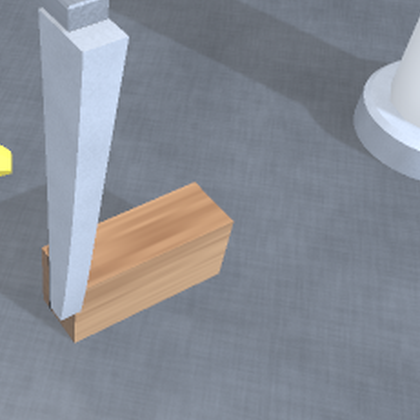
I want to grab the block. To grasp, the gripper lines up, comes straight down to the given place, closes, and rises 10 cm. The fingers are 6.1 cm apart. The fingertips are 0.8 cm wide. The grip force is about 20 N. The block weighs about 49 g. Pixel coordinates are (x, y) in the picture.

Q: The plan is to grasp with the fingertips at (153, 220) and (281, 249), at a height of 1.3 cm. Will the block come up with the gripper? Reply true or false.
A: false
